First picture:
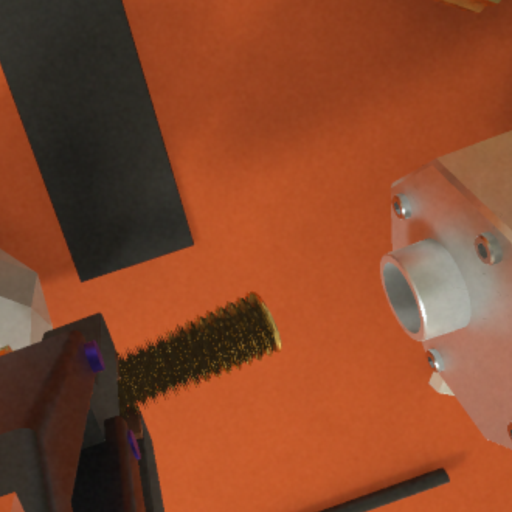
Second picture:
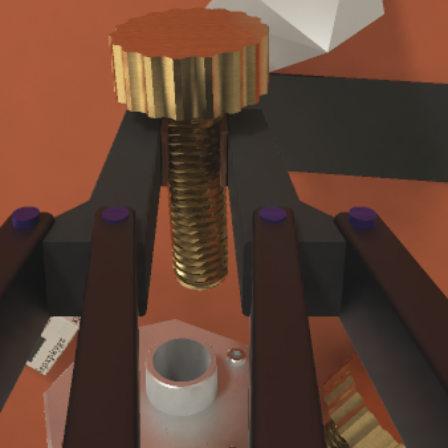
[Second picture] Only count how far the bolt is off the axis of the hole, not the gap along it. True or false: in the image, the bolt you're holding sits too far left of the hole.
False
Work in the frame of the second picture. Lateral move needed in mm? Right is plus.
-5.7 mm
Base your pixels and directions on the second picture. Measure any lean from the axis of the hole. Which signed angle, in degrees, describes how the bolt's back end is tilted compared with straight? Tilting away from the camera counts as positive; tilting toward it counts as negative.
-5°
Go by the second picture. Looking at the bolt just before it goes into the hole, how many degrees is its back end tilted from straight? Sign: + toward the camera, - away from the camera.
+5°
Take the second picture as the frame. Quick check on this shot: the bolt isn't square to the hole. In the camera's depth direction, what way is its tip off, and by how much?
Away from the camera, 5°
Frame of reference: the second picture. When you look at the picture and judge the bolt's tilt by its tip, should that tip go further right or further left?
The tip should go further left.
